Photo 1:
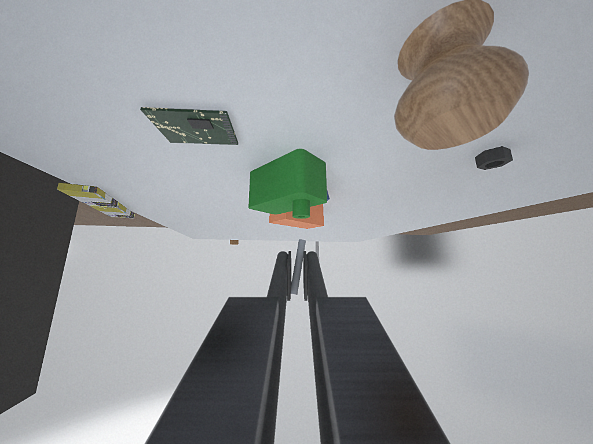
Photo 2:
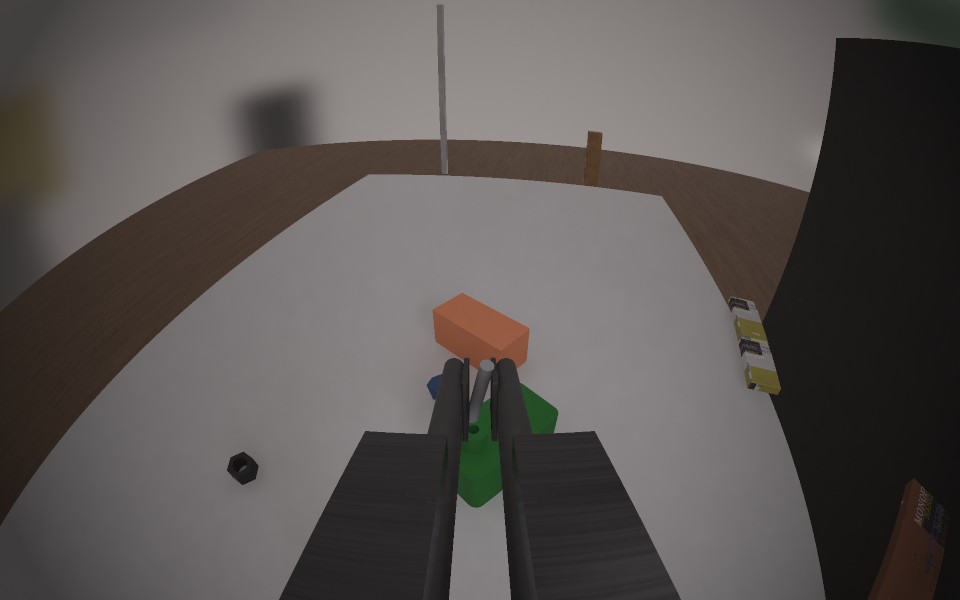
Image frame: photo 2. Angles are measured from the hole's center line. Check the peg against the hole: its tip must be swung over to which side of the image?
Right
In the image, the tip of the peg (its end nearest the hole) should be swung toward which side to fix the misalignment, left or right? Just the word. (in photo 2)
right
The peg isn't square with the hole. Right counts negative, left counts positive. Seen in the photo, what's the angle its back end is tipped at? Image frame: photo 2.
-10°
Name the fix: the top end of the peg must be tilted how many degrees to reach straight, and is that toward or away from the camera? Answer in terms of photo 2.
7 degrees away from the camera
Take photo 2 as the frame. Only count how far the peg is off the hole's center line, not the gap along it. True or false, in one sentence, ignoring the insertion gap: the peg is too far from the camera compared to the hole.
False, it is not too far from the camera.
